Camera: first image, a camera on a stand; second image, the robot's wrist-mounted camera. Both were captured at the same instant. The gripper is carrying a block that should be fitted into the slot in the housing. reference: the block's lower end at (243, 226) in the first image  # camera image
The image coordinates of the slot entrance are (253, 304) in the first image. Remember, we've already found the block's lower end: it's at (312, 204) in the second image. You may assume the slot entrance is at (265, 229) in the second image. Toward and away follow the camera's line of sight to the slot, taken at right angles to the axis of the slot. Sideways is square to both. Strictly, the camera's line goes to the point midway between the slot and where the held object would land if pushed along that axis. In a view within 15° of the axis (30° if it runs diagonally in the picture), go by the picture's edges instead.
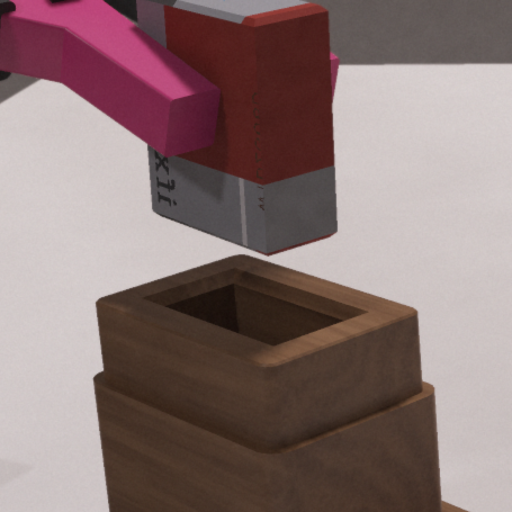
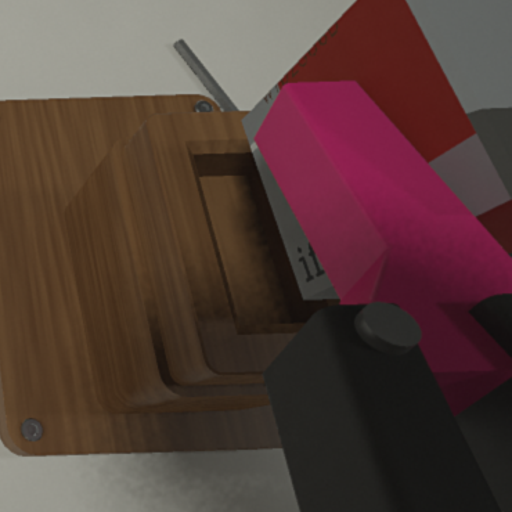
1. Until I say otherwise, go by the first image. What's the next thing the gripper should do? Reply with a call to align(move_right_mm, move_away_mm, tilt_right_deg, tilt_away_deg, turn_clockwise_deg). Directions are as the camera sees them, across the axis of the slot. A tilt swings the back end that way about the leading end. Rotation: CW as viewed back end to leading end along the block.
align(0.4, -0.5, -2, 2, 0)
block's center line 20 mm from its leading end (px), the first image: (236, 112)
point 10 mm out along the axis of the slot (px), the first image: (247, 249)
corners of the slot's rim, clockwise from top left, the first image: (157, 297), (232, 272), (352, 312), (275, 340)
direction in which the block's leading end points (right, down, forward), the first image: [0.02, 0.93, 0.36]
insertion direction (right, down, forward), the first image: [0.06, 0.94, 0.34]
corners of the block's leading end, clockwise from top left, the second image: (245, 128), (320, 125), (389, 292), (304, 295)
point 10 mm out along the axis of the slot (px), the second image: (297, 210)
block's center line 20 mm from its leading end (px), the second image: (398, 146)
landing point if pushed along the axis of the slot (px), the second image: (266, 232)
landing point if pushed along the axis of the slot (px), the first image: (250, 304)
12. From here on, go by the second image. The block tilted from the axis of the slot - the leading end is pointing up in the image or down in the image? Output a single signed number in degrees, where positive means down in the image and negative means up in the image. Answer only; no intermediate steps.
2
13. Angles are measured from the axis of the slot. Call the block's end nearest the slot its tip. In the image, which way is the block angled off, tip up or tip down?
Tip down
